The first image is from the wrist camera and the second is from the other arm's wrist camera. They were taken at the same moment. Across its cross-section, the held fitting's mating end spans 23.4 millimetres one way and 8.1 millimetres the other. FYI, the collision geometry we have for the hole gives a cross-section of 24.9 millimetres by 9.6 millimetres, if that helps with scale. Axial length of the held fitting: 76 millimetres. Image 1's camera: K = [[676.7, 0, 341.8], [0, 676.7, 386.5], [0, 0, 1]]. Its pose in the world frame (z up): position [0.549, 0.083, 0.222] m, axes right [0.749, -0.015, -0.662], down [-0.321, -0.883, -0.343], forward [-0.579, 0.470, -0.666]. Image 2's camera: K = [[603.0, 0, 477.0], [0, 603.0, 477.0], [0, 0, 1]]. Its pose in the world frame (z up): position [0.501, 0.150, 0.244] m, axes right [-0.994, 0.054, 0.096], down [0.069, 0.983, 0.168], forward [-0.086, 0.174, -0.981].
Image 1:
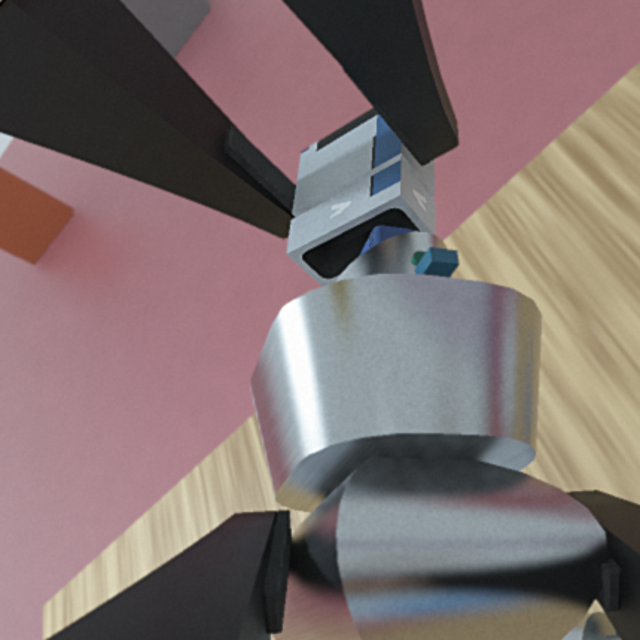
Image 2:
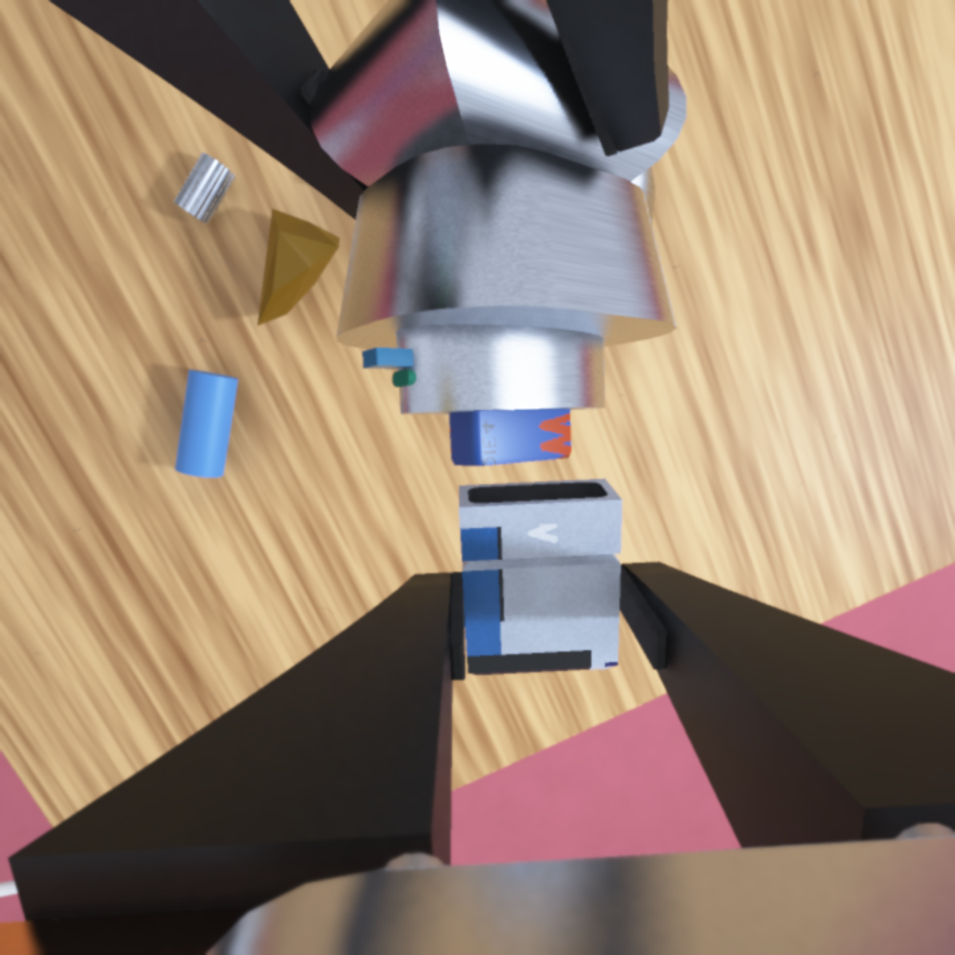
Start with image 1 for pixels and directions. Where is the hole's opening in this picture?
[359, 245]
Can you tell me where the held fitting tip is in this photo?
[376, 261]
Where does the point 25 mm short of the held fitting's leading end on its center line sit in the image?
[387, 377]
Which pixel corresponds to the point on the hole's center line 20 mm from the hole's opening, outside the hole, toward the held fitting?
[354, 323]
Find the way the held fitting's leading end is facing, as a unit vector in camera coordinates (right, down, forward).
[-0.06, -0.92, 0.40]
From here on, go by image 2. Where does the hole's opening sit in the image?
[536, 492]
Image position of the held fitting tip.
[513, 461]
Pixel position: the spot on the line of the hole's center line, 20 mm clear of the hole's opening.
[534, 381]
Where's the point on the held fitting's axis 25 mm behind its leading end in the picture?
[508, 320]
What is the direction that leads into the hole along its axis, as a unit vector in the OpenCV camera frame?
[0.04, 0.96, 0.28]
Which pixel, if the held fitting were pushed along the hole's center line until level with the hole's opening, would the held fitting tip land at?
[514, 491]
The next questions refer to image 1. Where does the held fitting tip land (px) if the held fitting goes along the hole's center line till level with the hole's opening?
[377, 240]
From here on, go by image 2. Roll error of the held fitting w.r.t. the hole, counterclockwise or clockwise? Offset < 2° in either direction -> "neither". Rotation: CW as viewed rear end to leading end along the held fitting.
counterclockwise
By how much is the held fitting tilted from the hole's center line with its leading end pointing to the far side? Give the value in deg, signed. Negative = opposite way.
-12
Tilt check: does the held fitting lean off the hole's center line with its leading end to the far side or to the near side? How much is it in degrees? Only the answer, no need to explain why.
12° to the near side
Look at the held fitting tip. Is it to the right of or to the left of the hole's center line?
left
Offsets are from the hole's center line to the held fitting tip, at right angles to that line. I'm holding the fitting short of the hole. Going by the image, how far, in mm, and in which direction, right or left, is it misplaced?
4 mm, left
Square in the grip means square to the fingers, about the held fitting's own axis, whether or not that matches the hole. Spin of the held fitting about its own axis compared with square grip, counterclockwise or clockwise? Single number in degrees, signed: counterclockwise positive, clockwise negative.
-17
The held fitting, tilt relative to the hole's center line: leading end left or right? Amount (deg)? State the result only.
1° right
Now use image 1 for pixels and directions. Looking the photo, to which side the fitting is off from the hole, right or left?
Right
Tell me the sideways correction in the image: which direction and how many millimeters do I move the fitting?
Left, 4 mm
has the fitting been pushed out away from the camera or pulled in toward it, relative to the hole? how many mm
pulled in toward the camera, 2 mm
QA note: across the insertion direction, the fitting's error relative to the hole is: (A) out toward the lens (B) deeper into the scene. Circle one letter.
A
